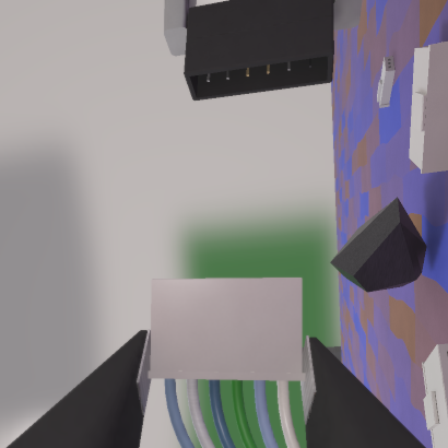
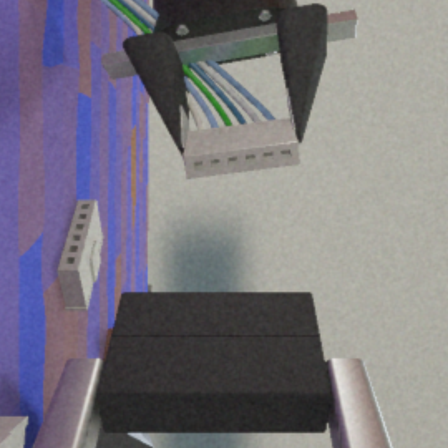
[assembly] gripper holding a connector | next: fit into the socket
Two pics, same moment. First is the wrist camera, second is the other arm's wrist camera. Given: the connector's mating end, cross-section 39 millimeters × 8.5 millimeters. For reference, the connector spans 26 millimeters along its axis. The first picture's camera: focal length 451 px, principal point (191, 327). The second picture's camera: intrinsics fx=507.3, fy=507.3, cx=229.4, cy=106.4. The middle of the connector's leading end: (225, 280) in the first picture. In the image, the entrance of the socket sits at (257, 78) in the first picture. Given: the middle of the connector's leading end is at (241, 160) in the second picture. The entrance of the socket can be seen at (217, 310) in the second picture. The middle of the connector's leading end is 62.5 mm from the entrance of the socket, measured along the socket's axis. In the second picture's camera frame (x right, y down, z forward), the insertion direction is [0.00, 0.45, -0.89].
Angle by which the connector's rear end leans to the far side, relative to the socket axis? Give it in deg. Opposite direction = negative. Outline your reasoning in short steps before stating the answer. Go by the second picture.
Leading end at (241, 160)
20 mm back along its center line: (240, 140)
If it were straight, that would be at (240, 131)
The difference has a component of 9.2 px to the far side
At about 2.31 px/mm, that's 9.2 / 2.31 = 4.0 mm
Its rear end leans asin(4.0 / 20) = 12° that way, so its leading end points to the near side
Answer: 12

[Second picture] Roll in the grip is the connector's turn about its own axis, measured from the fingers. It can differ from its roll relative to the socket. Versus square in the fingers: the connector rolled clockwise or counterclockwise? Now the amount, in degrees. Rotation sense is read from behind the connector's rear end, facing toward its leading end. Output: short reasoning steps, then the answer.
Across its leading end, its midline runs from (184, 168) to (299, 153)
Square in the fingers, that would run from (185, 170) to (299, 150)
So it's rolled about 2° counterclockwise
Answer: 2 degrees counterclockwise

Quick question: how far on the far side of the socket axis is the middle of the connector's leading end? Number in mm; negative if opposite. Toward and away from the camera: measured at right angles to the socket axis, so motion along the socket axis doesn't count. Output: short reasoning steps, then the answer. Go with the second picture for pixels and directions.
The second picture: leading end at (241, 160), socket at (217, 310)
The first picture: leading end at (225, 280), socket at (257, 78)
Let g be the gap along the axis, d the offset away from the second picture's camera, and s the offset to the right in the second picture
s ≈ 6.9 mm
In the second picture it looks 47.0 mm out along the axis: 0.75 g - 0.66 d + 0.02 s = 47.0
In the first picture it looks 47.2 mm out along the axis: 0.74 g + 0.66 d + 0.08 s = 47.2
Solving: g = 62.8 mm, d = 0.3 mm
Answer: 0.3

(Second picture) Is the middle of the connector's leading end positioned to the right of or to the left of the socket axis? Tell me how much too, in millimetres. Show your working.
Leading end at (241, 160), socket at (217, 310)
Gap along the axis ≈ 62.5 mm
Pushed straight in, it lands at (247, 310)
Its miss has a component of 30.4 px right
Scale that way ≈ 4.39 px/mm
Offset = 30.4 / 4.39 = 6.9 mm
Answer: 6.9 mm right

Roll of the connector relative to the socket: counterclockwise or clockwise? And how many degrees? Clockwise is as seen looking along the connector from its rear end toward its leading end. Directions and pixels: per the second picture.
8 degrees clockwise
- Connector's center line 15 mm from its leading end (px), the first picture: (225, 336)
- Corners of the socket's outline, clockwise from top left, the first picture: (189, 76), (328, 55), (327, 80), (196, 97)
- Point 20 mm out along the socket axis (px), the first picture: (255, 137)
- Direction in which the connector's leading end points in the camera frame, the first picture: [0.01, -1.00, 0.03]
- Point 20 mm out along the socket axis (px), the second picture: (218, 248)
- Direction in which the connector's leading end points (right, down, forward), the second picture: [0.00, 0.27, -0.96]
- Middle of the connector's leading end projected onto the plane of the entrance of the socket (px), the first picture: (234, 82)
